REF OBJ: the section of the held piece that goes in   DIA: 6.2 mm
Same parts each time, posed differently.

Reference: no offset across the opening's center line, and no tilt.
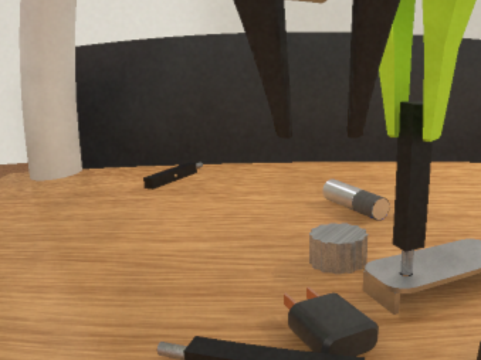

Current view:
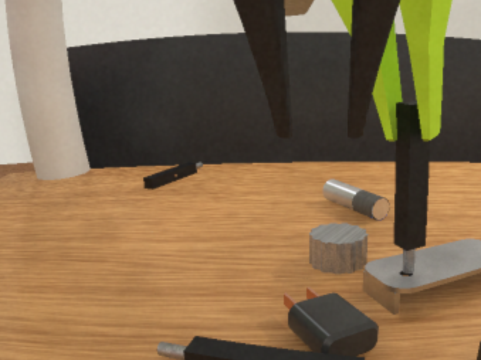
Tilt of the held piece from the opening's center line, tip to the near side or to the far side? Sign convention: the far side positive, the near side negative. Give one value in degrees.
1
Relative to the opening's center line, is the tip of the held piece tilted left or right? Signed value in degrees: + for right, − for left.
2
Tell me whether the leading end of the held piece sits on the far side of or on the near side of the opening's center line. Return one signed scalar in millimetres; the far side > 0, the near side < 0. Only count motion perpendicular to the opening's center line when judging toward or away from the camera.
2.4
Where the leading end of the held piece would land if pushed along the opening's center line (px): (408, 271)
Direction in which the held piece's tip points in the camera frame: [0.02, 0.94, 0.34]

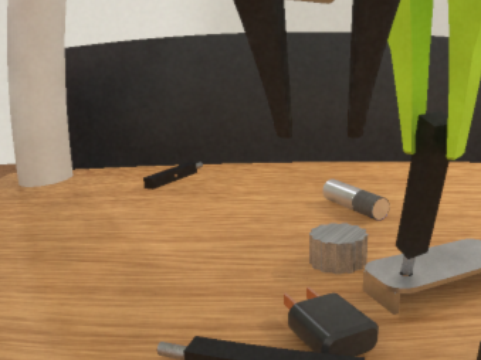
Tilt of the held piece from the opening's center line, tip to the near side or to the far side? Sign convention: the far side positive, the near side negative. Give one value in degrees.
18
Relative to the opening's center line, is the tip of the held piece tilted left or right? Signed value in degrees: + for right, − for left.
-6
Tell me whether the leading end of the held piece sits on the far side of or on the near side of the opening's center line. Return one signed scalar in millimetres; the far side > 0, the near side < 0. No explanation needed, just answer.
0.0
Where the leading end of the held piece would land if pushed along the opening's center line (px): (406, 273)
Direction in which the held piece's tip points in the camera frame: [-0.05, 0.79, 0.62]

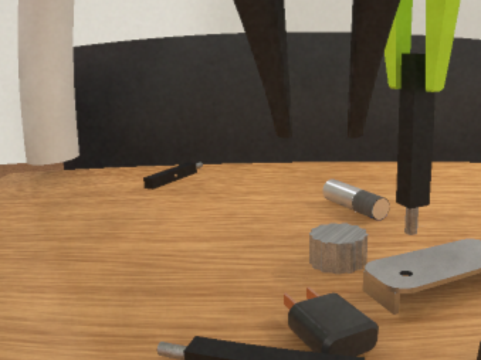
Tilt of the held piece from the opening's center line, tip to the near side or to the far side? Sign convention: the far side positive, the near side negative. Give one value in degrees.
0
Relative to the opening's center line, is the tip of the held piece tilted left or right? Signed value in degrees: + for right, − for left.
0
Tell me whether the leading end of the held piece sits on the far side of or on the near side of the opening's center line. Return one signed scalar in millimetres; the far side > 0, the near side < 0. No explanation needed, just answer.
-2.3
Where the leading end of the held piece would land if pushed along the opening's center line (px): (407, 275)
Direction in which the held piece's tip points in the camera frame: [0.00, 0.95, 0.32]

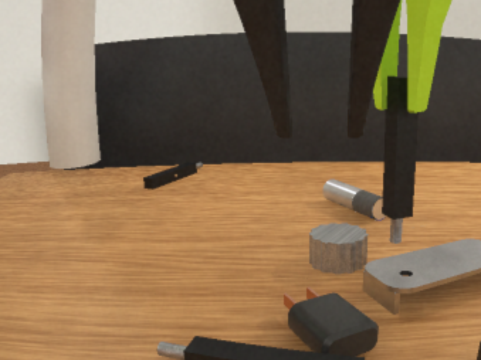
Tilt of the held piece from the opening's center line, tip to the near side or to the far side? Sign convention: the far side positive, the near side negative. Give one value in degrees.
0
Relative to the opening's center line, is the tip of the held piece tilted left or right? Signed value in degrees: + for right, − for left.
0
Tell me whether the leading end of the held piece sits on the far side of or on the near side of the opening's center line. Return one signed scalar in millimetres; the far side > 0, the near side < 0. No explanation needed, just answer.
13.8
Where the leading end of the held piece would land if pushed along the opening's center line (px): (394, 261)
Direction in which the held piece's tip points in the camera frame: [-0.01, 0.94, 0.33]

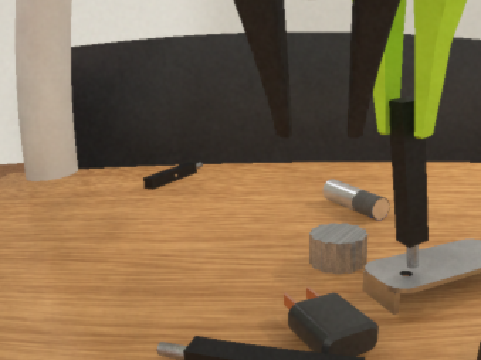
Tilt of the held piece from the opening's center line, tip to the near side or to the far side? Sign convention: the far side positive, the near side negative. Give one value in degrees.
6
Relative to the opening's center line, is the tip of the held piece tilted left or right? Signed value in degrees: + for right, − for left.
5
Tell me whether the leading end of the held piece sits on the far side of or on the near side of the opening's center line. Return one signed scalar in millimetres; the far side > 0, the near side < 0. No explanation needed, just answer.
3.3
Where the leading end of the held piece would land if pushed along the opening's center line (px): (412, 271)
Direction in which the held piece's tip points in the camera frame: [0.11, 0.91, 0.40]

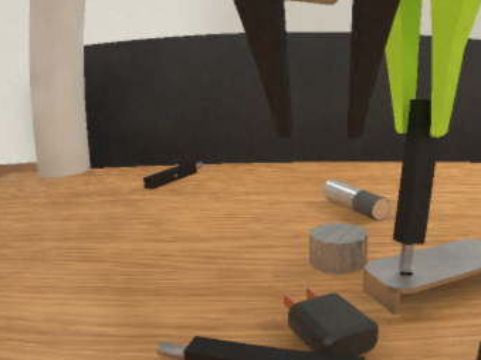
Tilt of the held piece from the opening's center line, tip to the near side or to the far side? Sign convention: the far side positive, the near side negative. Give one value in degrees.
-11
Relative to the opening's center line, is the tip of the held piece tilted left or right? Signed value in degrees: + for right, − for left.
-4
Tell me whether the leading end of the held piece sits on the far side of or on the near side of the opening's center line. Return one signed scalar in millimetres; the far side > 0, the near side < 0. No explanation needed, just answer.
-0.4
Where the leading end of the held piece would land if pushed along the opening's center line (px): (404, 273)
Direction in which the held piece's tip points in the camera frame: [-0.11, 0.98, 0.16]

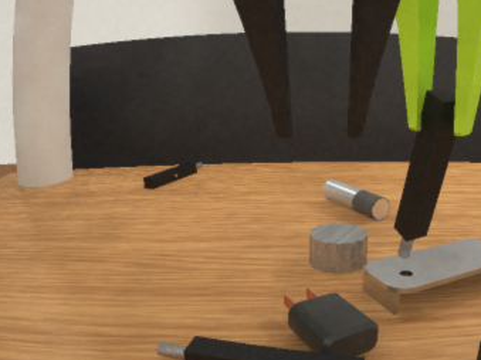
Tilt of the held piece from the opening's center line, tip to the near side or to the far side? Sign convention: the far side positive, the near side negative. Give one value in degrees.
18
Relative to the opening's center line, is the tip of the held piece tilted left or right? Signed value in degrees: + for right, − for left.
-9
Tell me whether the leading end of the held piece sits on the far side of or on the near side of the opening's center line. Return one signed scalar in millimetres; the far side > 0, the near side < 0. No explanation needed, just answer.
-3.3
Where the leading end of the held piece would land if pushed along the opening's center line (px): (402, 276)
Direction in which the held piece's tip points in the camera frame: [-0.11, 0.78, 0.62]
